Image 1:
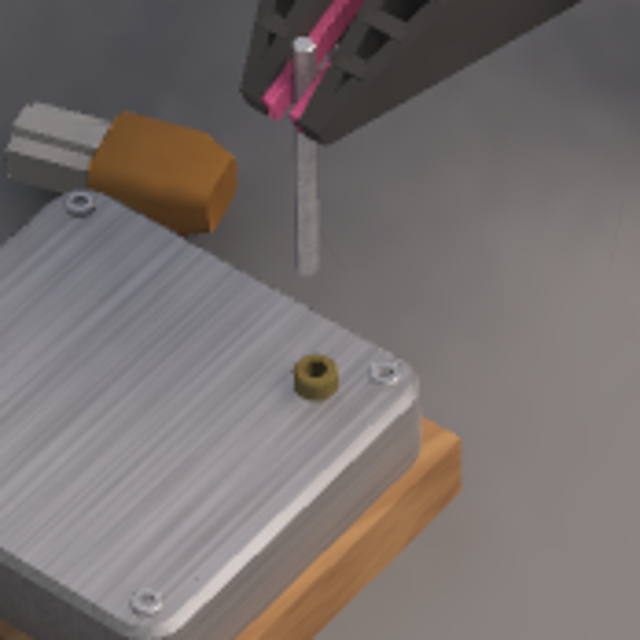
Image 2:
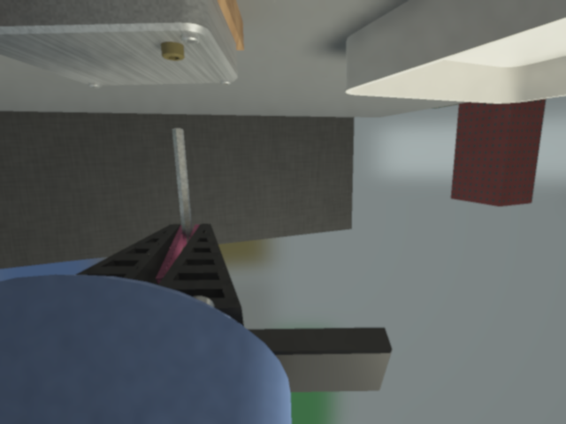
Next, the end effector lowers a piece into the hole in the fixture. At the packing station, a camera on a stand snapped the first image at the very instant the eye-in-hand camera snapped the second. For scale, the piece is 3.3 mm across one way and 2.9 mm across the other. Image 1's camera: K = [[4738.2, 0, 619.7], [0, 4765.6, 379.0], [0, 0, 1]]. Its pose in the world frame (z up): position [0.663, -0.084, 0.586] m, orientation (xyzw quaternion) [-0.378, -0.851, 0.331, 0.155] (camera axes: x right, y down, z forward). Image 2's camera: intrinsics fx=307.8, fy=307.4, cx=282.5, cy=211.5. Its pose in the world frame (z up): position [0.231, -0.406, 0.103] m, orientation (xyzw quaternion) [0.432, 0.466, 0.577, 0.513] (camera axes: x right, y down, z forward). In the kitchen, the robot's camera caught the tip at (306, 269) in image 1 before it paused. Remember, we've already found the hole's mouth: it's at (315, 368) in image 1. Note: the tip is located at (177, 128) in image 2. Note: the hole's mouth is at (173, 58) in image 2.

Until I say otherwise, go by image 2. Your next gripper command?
It's lined up and straight, so guide it straight in.

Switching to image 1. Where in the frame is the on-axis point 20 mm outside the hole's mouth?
(310, 273)

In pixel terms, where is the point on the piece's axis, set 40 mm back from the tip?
(303, 65)

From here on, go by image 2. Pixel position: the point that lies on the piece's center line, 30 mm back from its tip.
(186, 222)

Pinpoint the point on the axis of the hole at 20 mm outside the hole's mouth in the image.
(179, 126)

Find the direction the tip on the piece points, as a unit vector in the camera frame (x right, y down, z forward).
[-0.04, -0.98, -0.18]

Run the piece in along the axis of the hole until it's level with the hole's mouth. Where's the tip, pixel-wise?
(171, 58)

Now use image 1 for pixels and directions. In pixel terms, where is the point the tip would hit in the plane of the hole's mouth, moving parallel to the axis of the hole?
(311, 367)
